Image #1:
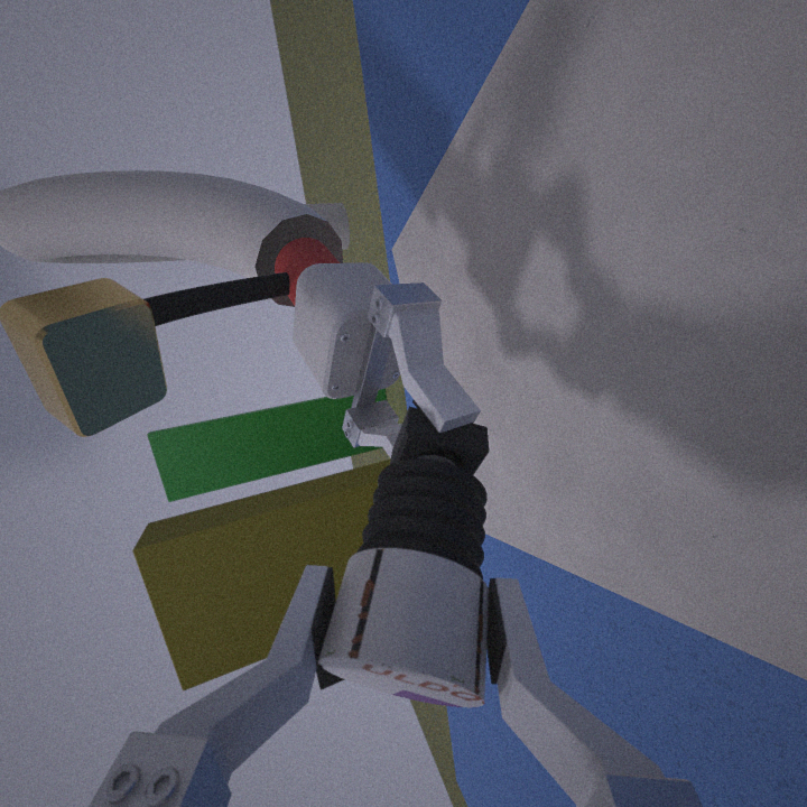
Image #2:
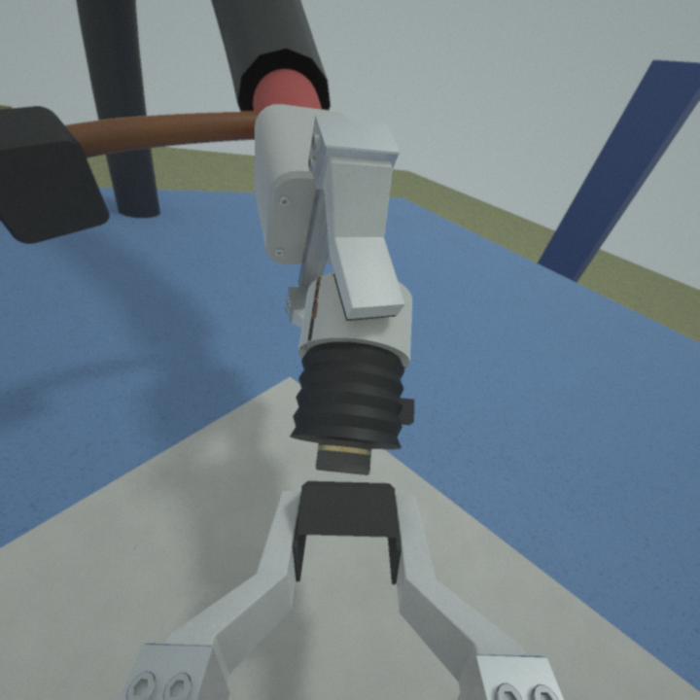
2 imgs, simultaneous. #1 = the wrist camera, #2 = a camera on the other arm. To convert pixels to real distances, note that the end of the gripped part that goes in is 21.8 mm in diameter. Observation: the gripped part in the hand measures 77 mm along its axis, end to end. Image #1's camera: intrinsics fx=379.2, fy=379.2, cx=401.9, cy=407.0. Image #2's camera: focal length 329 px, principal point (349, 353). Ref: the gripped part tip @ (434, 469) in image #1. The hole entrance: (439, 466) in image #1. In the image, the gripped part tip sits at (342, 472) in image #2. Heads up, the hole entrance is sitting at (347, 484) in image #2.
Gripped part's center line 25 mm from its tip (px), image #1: (426, 522)
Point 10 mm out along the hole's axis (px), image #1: (439, 485)
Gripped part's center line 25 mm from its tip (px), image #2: (348, 410)
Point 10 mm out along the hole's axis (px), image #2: (348, 458)
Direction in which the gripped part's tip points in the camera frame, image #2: [-0.10, 0.94, -0.34]
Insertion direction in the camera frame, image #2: [-0.03, 0.91, -0.41]
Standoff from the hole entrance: 0.0041 m
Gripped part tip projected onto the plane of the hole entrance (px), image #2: (341, 483)
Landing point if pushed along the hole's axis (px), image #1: (435, 462)

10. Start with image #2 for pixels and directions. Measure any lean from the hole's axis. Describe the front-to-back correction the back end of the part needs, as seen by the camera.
Leaning away from the camera

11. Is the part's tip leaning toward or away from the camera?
It's leaning away from the camera.

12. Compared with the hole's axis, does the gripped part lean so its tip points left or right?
Left

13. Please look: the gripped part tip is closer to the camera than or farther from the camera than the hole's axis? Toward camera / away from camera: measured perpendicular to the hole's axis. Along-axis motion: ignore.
Closer

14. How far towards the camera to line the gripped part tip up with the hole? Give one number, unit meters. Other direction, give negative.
-0.0028
